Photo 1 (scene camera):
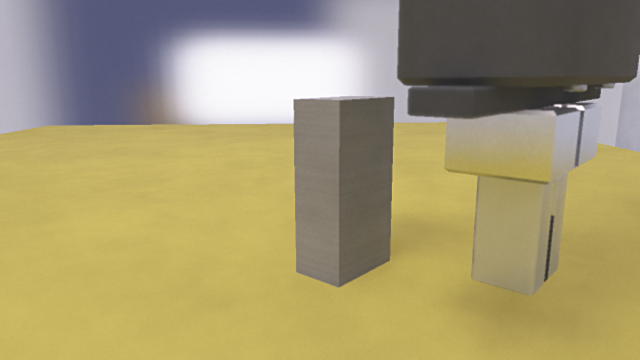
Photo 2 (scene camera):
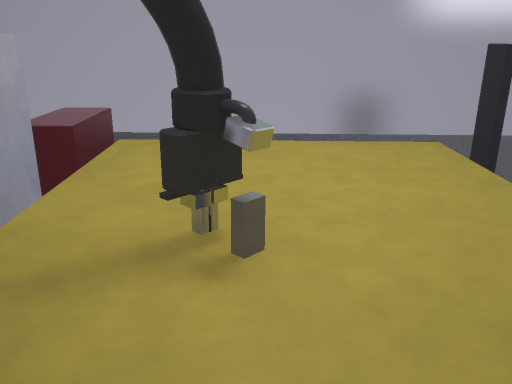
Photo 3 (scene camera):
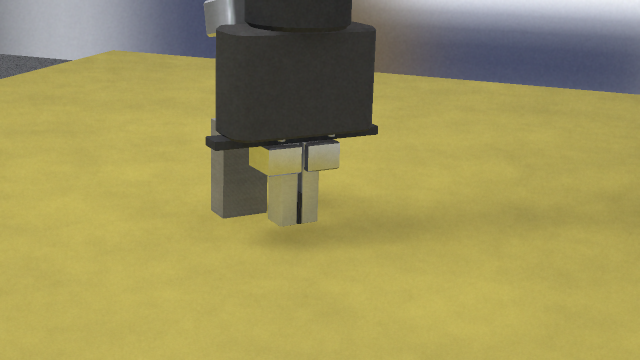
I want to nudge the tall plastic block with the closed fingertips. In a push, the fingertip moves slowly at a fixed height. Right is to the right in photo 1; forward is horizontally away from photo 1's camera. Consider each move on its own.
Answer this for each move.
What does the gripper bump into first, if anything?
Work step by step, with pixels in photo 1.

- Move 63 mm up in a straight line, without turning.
Path of the gripper's tip: [515, 273] to [533, 63]
Height above the table: 11 mm to 74 mm
Nothing is in the way.
Answer: Nothing

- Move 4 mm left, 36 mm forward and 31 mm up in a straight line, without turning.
Path of the gripper's tip: [515, 273] to [471, 156]
Height above the table: 11 mm to 42 mm
Nothing is in the way.
Answer: Nothing

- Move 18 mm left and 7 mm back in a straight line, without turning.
Path of the gripper's tip: [515, 273] to [464, 283]
Height above the table: 11 mm to 11 mm
Nothing is in the way.
Answer: Nothing
